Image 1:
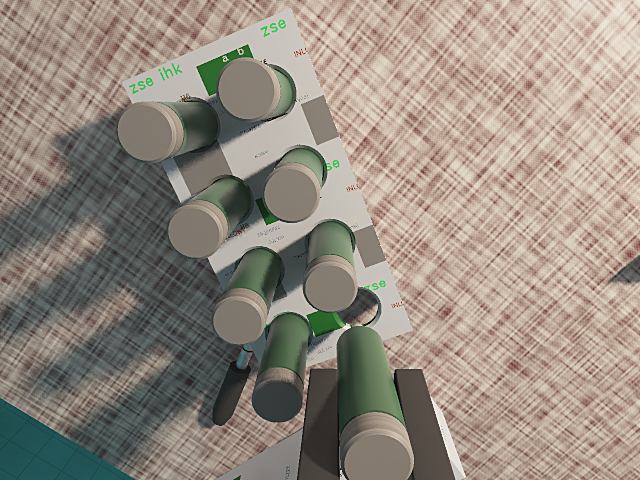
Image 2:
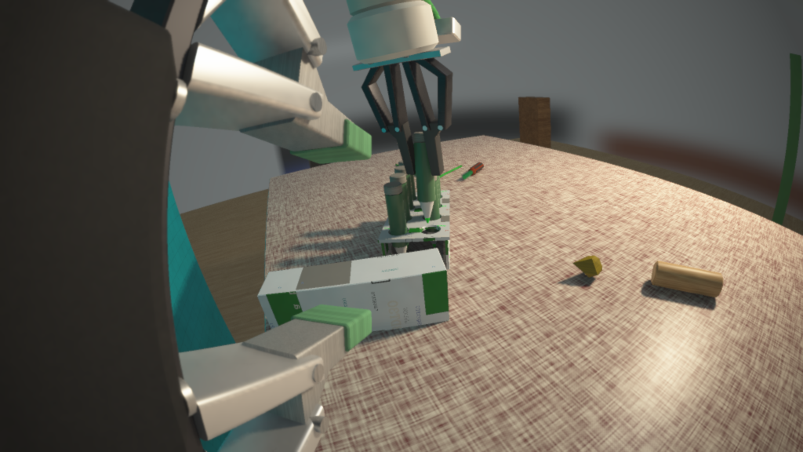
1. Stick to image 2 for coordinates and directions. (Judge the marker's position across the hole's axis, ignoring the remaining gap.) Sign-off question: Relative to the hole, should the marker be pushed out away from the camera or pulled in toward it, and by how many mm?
Out away from the camera, 2.4 mm
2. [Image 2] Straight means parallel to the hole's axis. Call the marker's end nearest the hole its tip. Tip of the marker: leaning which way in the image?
Left
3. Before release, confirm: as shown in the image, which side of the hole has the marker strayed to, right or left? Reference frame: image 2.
Left
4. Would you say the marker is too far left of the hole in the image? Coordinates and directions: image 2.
Yes
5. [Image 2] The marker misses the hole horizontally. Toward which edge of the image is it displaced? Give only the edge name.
left
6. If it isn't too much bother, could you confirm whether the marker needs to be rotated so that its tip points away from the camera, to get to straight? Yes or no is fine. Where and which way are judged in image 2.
Yes
